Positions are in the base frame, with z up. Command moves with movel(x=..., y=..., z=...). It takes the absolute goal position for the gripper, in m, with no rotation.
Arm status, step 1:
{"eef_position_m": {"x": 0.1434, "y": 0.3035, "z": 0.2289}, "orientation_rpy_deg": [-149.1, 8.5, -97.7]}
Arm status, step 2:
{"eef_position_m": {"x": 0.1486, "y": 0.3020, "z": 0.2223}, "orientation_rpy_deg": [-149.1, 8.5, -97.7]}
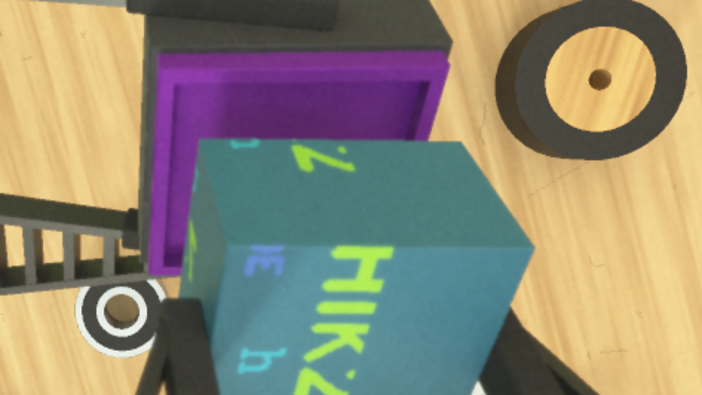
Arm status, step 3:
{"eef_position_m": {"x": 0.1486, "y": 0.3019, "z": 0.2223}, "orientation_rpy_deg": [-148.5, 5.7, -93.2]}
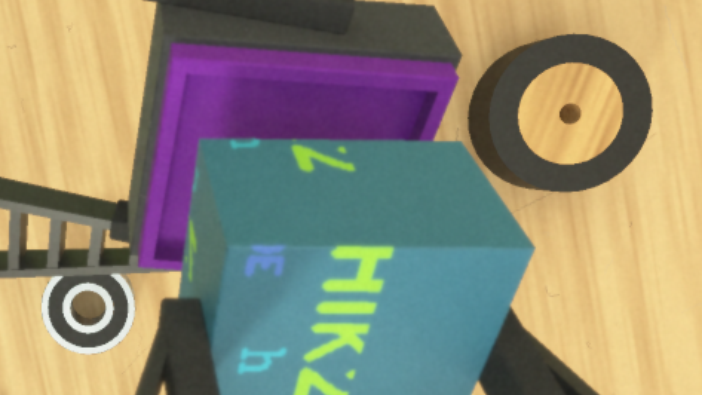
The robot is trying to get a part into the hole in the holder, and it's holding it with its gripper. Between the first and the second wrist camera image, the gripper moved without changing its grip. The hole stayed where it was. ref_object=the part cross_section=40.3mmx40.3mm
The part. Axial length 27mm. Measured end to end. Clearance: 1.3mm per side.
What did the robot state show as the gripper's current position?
{"x": 0.1486, "y": 0.3019, "z": 0.2223}

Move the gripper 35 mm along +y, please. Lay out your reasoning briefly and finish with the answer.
Now at {"x": 0.1486, "y": 0.3019, "z": 0.2223}
Move by {"x": 0.0000, "y": 0.0350, "z": 0.0000}
x: 0.1486 + 0.0000 = 0.1486
y: 0.3019 + 0.0350 = 0.3369
z: 0.2223 + 0.0000 = 0.2223
Final answer: movel(x=0.1486, y=0.3369, z=0.2223)

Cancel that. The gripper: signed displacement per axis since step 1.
{"x": 0.0052, "y": -0.0016, "z": -0.0066}
